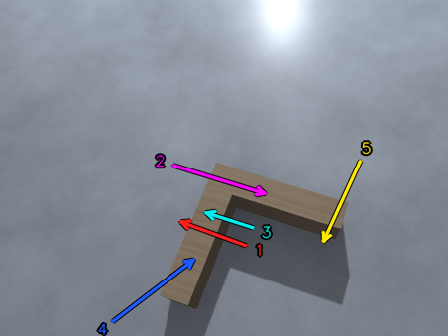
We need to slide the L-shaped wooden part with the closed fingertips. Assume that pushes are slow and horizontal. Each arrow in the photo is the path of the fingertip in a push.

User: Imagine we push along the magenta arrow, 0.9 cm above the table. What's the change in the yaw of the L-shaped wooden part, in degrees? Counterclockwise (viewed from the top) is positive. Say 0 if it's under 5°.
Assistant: -29

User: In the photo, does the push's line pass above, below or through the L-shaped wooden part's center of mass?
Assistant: Above it

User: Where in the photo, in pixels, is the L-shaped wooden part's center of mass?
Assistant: [243, 221]

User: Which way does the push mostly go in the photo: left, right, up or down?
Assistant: right

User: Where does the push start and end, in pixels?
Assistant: From [173, 165] to [264, 193]
